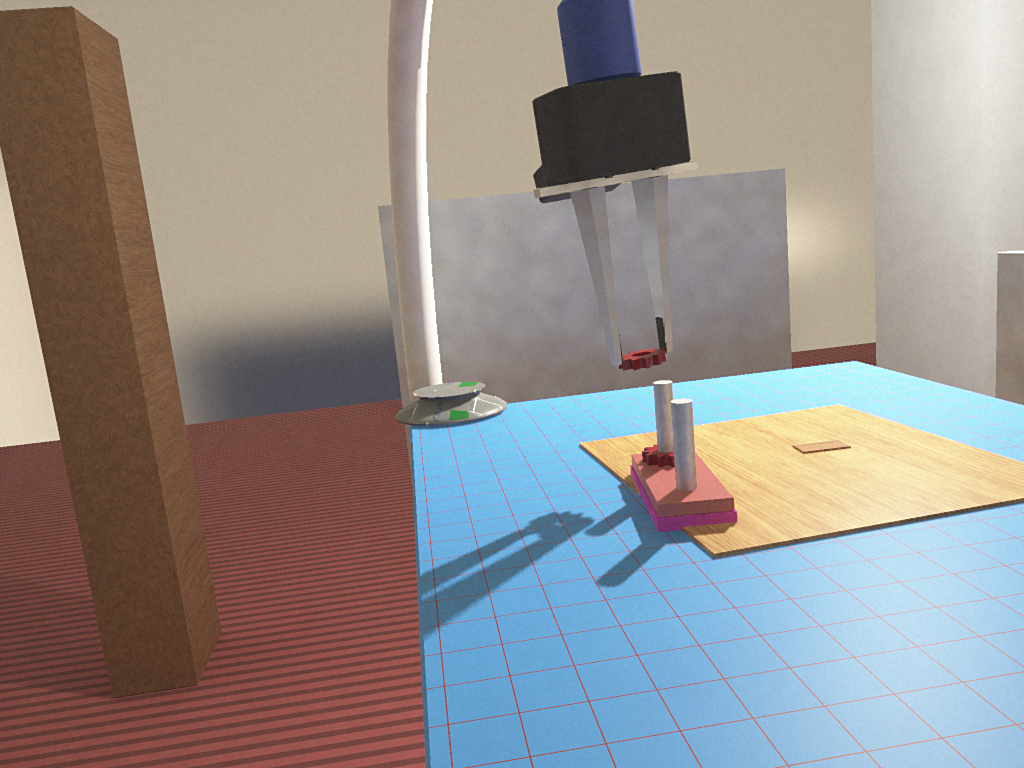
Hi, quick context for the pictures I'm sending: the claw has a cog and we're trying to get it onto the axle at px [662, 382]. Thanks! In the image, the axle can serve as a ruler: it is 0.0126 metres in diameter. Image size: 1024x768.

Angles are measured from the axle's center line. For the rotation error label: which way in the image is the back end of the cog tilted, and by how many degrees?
Left, 6°

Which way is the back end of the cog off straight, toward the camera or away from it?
Toward the camera, by 2°.

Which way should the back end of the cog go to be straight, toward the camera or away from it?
Away from the camera, by 2°.

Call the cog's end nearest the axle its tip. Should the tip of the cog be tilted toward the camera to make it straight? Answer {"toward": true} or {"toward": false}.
{"toward": true}

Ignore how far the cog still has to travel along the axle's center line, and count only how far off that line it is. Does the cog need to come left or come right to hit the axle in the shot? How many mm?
Right, 12.5 mm

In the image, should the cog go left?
No

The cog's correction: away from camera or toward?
Toward the camera.

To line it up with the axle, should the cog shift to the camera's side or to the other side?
the camera's side

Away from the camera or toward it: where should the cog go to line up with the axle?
Toward it
